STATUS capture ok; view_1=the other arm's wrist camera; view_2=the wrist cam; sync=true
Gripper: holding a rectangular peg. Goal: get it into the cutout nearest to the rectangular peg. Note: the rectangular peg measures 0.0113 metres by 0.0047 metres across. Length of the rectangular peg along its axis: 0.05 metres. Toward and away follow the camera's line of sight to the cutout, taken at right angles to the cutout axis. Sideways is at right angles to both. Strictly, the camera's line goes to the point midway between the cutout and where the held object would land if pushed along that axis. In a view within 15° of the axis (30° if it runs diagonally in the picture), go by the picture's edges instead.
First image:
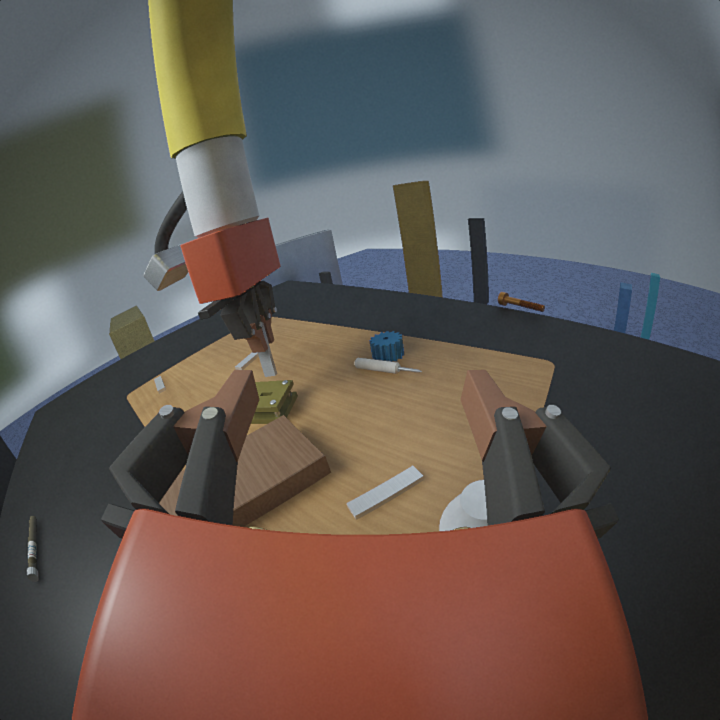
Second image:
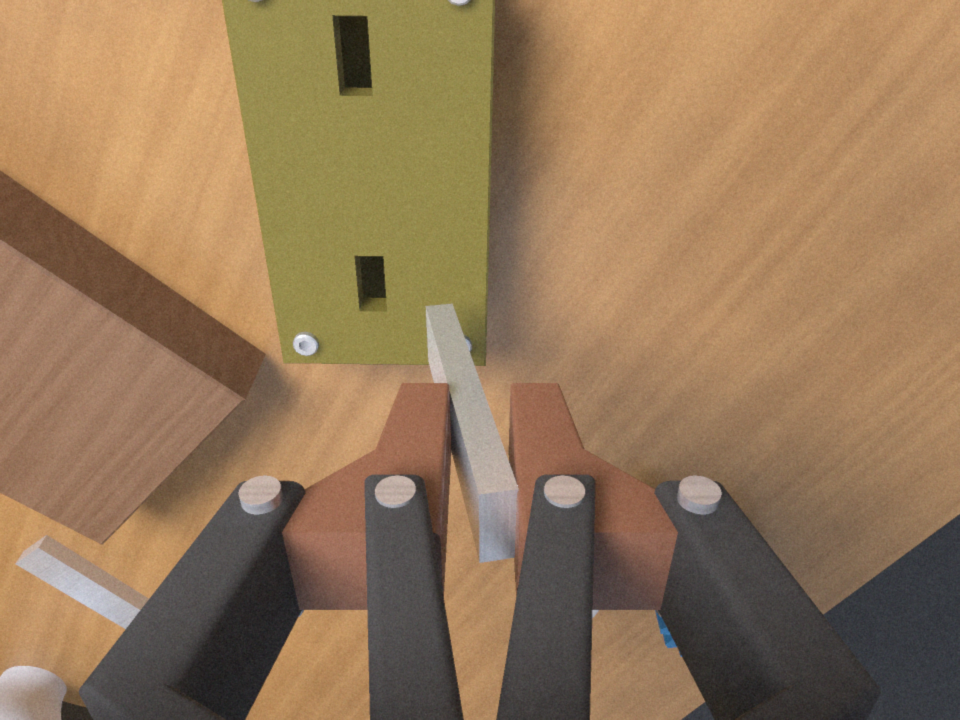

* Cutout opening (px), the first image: (266, 394)
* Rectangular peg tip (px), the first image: (271, 375)
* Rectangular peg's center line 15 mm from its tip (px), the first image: (266, 360)
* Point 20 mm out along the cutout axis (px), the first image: (259, 375)
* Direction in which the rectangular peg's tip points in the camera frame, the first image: [0.20, 0.93, 0.29]
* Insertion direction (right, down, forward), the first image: [0.18, 0.86, 0.48]
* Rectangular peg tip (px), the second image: (440, 332)
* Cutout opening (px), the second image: (371, 284)
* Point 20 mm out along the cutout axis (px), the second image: (356, 341)
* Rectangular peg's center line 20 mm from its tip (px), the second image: (458, 393)
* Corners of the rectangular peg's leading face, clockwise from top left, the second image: (425, 306), (452, 303), (453, 358), (428, 360)
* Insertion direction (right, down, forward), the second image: [0.00, -0.56, 0.83]
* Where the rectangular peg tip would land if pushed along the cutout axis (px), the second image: (442, 301)
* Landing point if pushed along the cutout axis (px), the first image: (274, 385)
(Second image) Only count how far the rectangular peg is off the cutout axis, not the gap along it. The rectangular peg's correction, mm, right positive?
-14 mm
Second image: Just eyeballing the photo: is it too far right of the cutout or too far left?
It's too far right.
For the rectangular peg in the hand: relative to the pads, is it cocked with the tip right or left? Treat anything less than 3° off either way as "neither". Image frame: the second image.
Left
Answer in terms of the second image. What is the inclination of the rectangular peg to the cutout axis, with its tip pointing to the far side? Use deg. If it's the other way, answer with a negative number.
5
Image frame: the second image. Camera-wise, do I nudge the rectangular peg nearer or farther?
nearer
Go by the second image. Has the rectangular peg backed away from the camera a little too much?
Yes
